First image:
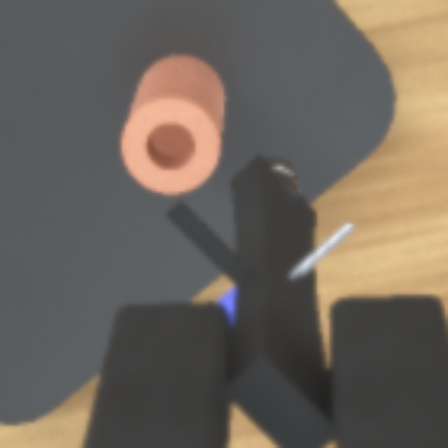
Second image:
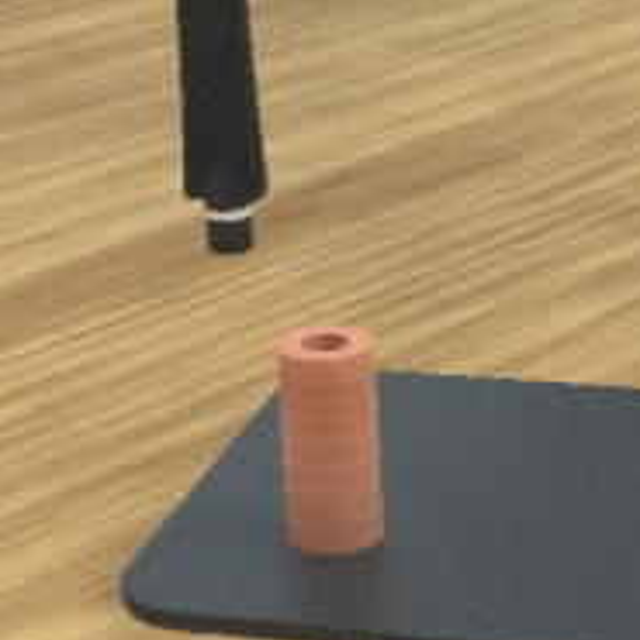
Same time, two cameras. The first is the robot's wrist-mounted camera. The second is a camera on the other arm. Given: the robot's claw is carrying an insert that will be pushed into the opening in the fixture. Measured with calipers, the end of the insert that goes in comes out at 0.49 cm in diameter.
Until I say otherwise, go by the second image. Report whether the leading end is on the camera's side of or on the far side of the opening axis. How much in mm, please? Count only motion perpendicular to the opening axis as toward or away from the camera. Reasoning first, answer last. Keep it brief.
The second image: leading end at (230, 247), opening at (325, 342)
The first image: leading end at (272, 179), opening at (170, 146)
Let g be the gap along the axis, d the offset away from the second image's camera, and s the offset to the right in the second image
s ≈ -9.4 mm
In the second image it looks 10.4 mm out along the axis: 0.93 g + 0.36 d + 0.01 s = 10.4
In the first image it looks 1.0 mm out along the axis: 0.26 g + 0.92 d - 0.29 s = 1.0
Solving: g = 13.5 mm, d = -5.7 mm
=> 5.7 mm to the camera's side
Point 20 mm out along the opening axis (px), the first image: (159, 198)
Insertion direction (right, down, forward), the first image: [0.06, -0.31, 0.95]
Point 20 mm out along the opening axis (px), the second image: (315, 166)
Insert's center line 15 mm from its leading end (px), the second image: (220, 111)
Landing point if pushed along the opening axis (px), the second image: (238, 366)
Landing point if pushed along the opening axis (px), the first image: (272, 145)
